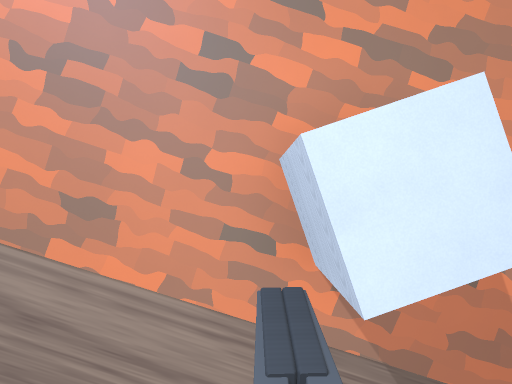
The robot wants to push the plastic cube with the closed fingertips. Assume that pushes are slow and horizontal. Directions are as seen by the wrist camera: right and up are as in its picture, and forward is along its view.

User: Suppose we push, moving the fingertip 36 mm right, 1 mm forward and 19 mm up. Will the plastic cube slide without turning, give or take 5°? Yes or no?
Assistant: No
